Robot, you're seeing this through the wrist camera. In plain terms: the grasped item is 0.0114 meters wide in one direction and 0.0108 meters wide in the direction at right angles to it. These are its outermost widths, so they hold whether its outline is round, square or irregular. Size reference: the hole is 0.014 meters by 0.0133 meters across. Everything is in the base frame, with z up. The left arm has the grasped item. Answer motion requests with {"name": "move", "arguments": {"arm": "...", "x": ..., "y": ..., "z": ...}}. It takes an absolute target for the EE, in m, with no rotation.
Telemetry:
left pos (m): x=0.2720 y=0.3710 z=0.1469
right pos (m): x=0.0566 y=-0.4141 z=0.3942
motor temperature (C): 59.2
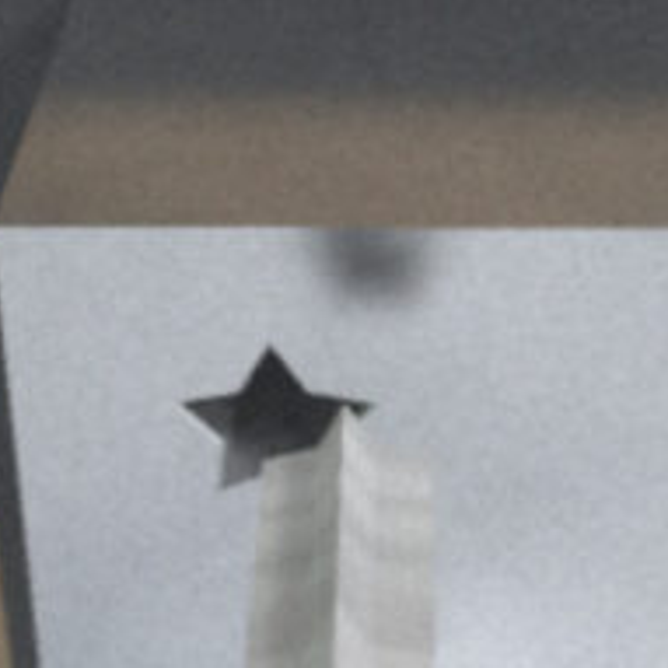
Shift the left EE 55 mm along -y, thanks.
{"name": "move", "arguments": {"arm": "left", "x": 0.2720, "y": 0.3160, "z": 0.1469}}
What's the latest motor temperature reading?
59.2 C
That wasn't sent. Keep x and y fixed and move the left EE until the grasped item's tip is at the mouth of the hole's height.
{"name": "move", "arguments": {"arm": "left", "x": 0.2720, "y": 0.3710, "z": 0.1351}}
